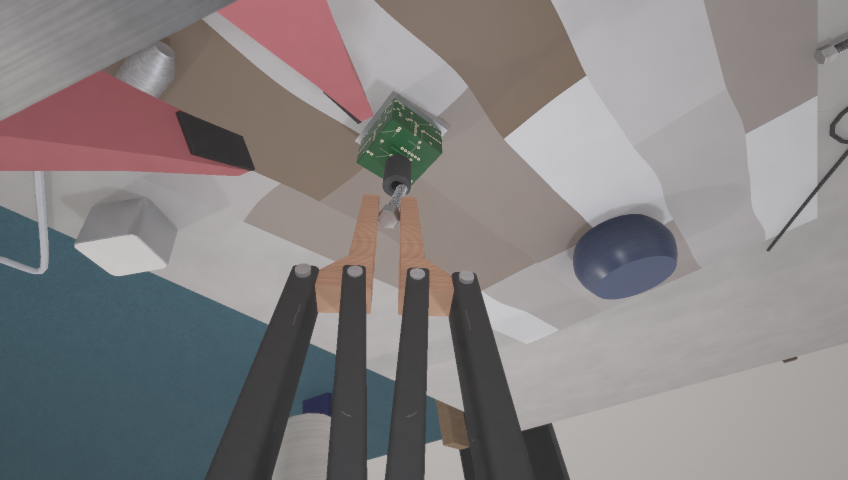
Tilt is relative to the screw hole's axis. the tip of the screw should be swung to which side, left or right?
left

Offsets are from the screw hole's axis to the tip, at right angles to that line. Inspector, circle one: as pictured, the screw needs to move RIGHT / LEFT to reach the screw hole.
Left

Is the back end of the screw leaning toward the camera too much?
Yes

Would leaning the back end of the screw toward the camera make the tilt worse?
Yes

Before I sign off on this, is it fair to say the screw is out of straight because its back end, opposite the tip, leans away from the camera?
No
